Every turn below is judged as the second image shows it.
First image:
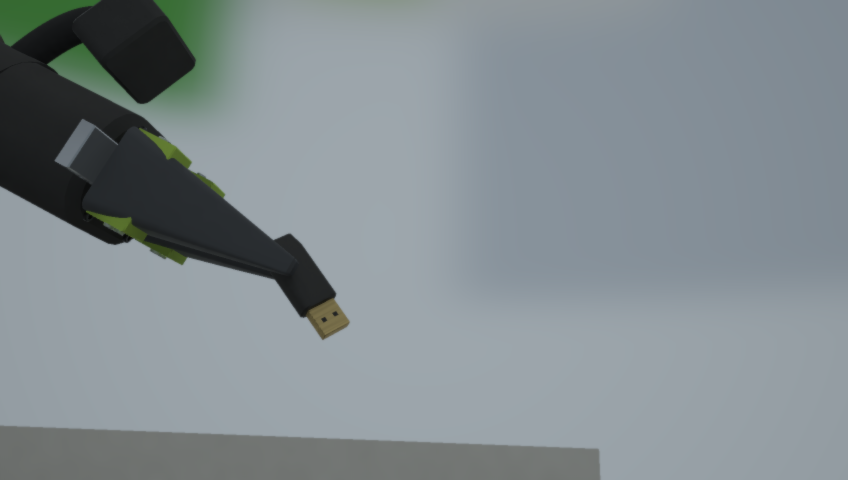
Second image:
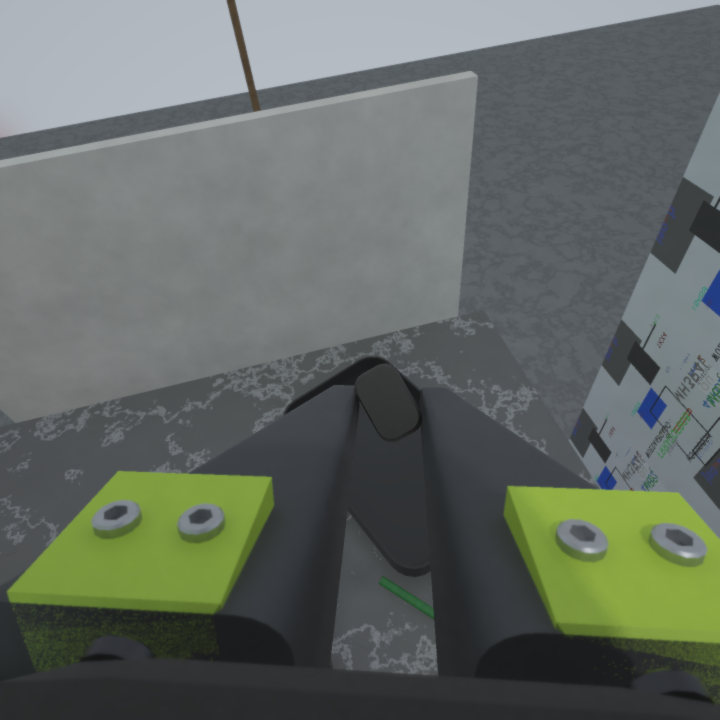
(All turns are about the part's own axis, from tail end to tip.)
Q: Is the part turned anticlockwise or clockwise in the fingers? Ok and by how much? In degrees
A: anticlockwise, 31 degrees
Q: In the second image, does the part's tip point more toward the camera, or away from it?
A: away
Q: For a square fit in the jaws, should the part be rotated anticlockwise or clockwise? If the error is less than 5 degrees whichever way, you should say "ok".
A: clockwise
